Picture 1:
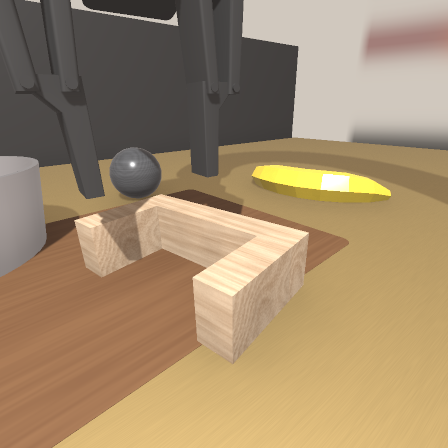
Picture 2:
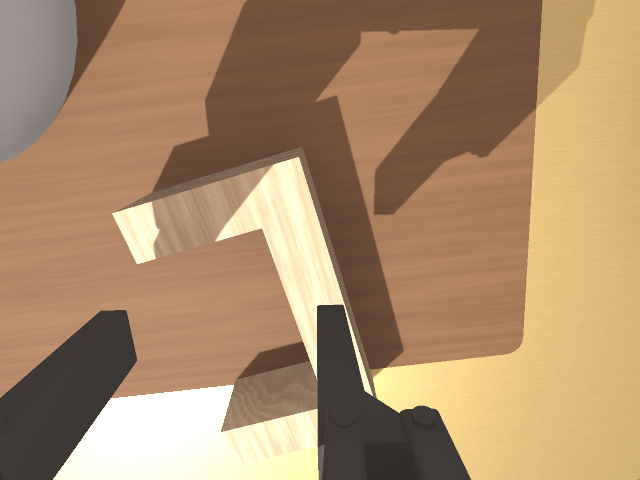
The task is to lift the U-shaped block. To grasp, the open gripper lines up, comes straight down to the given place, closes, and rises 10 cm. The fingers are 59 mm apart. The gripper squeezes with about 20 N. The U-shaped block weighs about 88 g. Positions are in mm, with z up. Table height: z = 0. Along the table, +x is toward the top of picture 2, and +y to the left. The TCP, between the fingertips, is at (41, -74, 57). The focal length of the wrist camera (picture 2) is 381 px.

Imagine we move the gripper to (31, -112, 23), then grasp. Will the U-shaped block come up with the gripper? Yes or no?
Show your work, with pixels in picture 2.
Open fingertips: (267, 307) and (410, 303)
Their height above the table: 23 mm
Way in: clear.
The fingers overlap it by 11 mm from their tips.
Width at the pads: 23 mm
Once gripped, the pads press on it head-on.
Weight: about 88 g
Center of mass: (288, 307), 15 mm horizontally from the middle of where it's gripped
The pads can hold that.
Answer: Yes

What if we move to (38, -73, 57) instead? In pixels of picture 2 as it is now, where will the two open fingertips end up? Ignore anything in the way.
(130, 342) and (315, 338)

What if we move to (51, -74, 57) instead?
(127, 308) and (317, 303)
